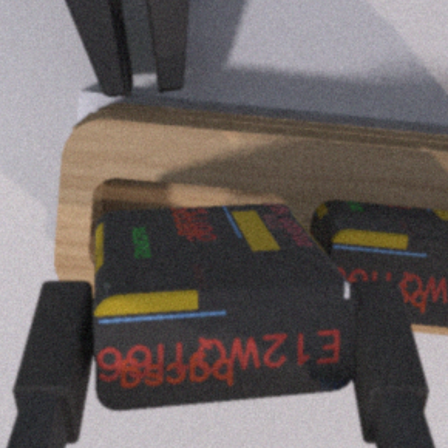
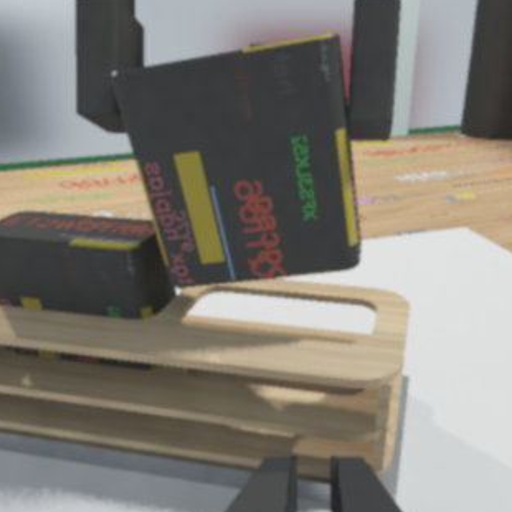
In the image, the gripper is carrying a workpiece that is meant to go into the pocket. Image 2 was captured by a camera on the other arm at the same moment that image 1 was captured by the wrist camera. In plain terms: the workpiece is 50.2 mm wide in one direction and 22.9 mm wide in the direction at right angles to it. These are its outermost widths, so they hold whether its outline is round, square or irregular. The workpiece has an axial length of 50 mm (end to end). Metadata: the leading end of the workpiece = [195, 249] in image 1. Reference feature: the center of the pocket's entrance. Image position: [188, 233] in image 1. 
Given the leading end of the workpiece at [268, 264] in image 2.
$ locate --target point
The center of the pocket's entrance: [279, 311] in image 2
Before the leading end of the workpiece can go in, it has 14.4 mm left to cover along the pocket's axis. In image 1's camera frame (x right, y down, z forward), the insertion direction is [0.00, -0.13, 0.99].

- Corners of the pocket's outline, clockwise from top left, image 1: [94, 175], [292, 195], [281, 289], [86, 271]
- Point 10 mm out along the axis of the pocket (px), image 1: [187, 245]
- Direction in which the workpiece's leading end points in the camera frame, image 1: [-0.16, -0.16, 0.97]
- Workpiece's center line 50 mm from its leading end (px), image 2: [226, 54]
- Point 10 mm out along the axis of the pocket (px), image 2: [278, 279]
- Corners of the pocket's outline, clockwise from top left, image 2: [206, 283], [379, 300], [368, 346], [170, 324]
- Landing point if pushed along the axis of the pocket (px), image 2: [270, 312]
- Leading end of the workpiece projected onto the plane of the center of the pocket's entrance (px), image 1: [197, 231]

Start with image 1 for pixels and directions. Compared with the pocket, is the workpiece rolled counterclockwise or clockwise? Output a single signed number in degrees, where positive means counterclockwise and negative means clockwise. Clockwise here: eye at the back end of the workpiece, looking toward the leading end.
+5.8

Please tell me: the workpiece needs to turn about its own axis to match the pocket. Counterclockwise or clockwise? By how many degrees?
Clockwise, 5.8 degrees

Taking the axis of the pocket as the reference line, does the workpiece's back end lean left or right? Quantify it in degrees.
Right, 9.3 degrees

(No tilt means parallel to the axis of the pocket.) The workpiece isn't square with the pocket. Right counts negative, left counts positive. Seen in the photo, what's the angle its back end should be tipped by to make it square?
9.3°

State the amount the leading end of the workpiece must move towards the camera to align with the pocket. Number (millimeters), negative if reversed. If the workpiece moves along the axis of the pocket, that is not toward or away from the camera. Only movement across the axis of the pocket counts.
-0.7

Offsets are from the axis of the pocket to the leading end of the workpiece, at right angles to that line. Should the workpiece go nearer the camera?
No

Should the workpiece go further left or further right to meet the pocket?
left

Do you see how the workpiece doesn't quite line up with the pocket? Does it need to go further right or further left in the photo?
It needs to go further left.

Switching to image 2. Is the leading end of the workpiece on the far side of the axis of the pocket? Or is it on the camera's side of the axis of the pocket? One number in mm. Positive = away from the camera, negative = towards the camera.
0.0
